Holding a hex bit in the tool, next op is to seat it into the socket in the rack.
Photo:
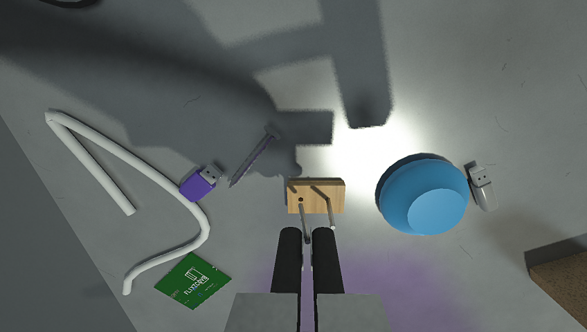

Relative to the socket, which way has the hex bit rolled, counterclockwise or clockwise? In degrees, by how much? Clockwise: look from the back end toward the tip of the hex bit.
Can't tell exactly from this view: probably between 12° clockwise and 46° counterclockwise. I'd look again from closer, or from another side.
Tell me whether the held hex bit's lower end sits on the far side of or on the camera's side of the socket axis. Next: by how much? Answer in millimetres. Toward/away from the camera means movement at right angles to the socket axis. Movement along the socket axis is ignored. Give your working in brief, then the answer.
Tip at [300, 204], socket at [300, 199]
Gap along the axis ≈ 11.4 mm
Pushed straight in, it lands at [300, 196]
Its miss has a component of 3.3 px towards the camera
Scale that way ≈ 1.16 px/mm
Offset = 3.3 / 1.16 = 2.8 mm
Answer: camera's side, 2.8 mm
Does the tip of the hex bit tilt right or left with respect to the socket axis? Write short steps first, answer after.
Tip at [300, 204]
30 mm back along its center line: [306, 234]
If it were straight, that would be at [299, 234]
The difference has a component of 7.2 px right
At about 1.79 px/mm, that's 7.2 / 1.79 = 4.0 mm
Its back end leans asin(4.0 / 30) = 8° that way, so its tip points left
Answer: left
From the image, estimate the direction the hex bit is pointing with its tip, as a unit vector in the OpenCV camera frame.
[-0.11, -0.39, 0.92]
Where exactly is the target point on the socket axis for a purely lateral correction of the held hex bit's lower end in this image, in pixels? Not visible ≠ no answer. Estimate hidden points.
[300, 208]
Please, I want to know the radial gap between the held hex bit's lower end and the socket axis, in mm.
2.9 mm
